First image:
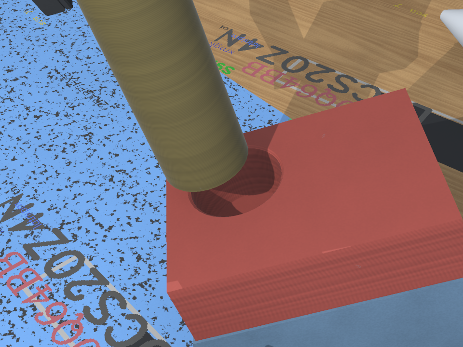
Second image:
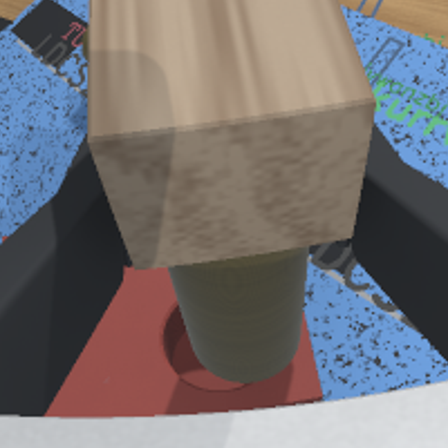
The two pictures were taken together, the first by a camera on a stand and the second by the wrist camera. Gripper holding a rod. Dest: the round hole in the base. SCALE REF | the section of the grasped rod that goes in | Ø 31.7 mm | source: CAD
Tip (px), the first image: (206,159)
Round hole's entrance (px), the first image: (234,179)
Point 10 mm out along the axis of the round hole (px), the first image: (226,159)
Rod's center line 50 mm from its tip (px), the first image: (156,47)
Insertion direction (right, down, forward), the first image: [0.29, 0.70, 0.66]
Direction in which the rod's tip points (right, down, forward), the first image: [0.29, 0.70, 0.66]
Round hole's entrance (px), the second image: (219,336)
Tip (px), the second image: (245,332)
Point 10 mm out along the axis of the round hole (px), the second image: (217,325)
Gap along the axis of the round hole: 9.8 mm
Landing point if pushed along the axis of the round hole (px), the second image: (246,343)
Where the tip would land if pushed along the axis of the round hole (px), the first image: (214,178)

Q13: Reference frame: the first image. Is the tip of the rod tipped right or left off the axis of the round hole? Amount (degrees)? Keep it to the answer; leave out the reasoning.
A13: 0°

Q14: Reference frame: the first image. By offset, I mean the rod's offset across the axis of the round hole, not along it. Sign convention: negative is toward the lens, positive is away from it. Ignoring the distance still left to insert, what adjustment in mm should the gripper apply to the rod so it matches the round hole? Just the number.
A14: -4.9

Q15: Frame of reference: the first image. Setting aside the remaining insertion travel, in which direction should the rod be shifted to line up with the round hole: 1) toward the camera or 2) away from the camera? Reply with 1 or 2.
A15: 1
